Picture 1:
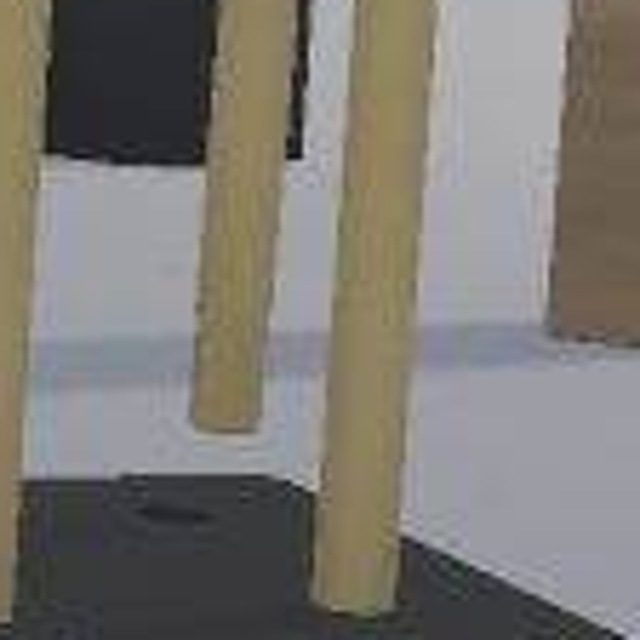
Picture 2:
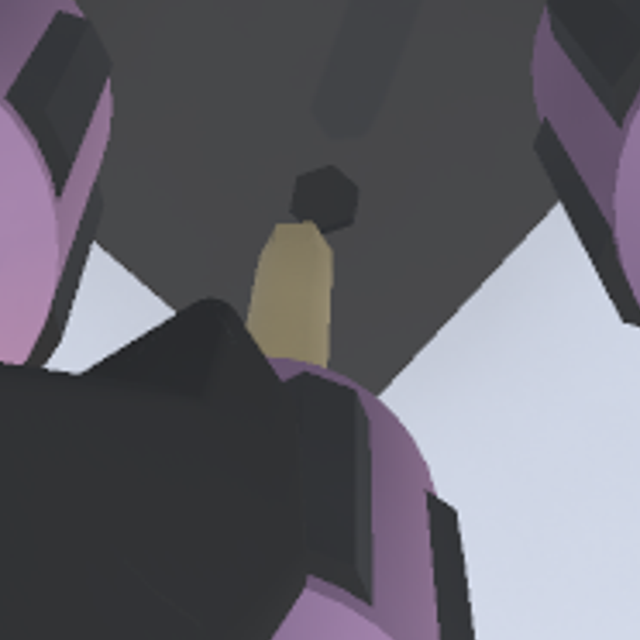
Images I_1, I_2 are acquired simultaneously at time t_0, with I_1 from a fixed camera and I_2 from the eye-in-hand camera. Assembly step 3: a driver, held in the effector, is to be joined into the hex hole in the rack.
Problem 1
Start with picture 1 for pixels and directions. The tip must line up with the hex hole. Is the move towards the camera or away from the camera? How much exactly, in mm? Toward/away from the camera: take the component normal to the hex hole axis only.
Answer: 2 mm towards
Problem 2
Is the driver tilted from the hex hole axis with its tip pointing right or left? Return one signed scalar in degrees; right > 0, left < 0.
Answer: -1
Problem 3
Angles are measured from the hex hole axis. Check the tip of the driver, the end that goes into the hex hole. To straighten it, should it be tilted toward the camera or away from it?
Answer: Toward the camera
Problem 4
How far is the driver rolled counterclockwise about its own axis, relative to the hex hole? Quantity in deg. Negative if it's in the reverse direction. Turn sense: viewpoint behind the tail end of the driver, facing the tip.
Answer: -16
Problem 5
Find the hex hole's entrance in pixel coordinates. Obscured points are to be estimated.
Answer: [174, 514]
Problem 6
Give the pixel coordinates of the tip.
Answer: [224, 428]
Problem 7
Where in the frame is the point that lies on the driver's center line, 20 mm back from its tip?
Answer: [243, 195]
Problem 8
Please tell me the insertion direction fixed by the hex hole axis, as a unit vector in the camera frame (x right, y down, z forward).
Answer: [-0.06, 0.99, 0.12]
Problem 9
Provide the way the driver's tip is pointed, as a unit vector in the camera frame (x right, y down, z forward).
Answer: [-0.07, 0.98, 0.17]
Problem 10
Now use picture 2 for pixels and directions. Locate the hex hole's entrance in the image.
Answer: [324, 200]
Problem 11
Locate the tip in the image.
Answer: [296, 252]
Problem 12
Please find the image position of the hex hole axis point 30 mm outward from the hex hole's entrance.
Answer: [331, 276]
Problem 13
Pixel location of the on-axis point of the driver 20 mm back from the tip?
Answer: [291, 299]
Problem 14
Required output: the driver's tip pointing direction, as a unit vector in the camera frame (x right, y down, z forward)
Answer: [0.07, -0.12, 0.99]
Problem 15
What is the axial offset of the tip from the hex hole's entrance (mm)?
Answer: 7
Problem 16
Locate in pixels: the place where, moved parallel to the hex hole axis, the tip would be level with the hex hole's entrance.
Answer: [296, 235]
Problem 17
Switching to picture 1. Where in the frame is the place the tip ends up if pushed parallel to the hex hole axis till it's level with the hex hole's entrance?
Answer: [218, 513]
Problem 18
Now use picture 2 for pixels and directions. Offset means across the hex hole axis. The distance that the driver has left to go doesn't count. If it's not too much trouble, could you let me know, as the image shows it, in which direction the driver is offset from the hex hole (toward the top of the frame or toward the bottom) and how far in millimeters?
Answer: Toward the bottom of the frame, 3 mm
